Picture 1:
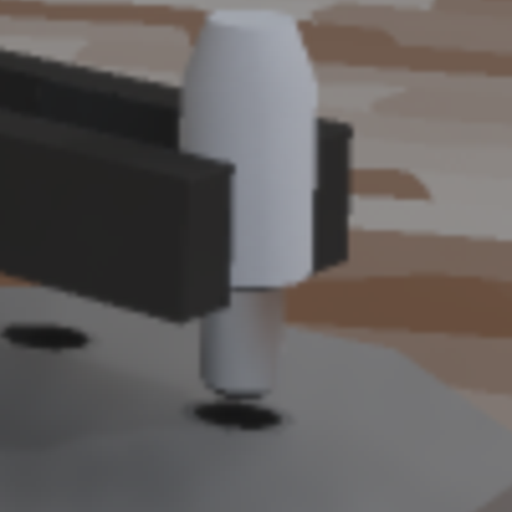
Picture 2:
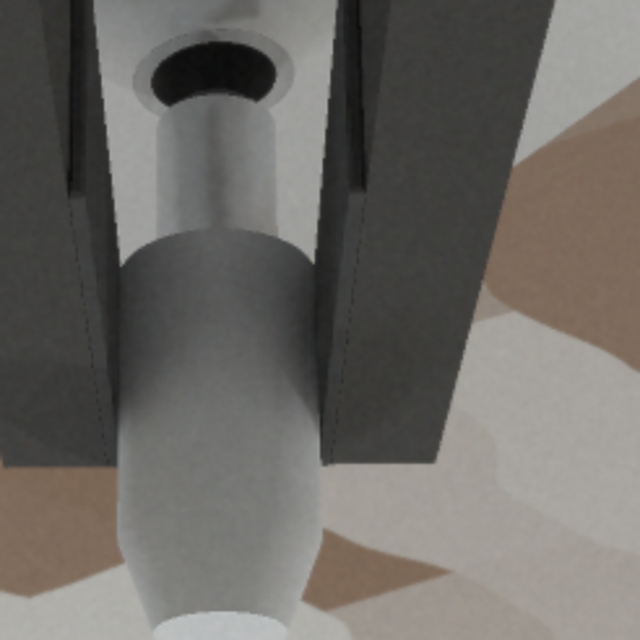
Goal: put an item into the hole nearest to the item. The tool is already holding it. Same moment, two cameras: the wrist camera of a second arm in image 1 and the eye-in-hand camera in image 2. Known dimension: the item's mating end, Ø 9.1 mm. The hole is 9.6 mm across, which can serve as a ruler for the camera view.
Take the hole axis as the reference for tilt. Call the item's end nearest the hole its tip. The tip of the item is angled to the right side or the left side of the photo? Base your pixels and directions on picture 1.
It is angled to the right side.
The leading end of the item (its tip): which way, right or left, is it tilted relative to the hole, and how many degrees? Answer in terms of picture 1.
Right, 2°
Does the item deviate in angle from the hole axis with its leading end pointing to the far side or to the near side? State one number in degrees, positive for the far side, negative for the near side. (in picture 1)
3
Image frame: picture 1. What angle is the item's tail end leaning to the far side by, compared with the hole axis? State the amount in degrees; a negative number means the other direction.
-3
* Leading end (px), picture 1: (240, 390)
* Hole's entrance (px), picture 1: (237, 416)
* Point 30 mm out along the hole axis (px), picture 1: (254, 147)
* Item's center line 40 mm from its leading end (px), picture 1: (250, 34)
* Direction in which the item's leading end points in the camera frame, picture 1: [-0.01, 1.00, 0.10]
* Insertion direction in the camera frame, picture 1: [-0.05, 1.00, 0.05]
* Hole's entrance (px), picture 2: (213, 79)
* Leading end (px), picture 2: (216, 113)
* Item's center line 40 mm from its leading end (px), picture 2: (220, 609)
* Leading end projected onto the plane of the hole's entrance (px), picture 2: (213, 80)
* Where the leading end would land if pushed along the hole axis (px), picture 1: (238, 416)
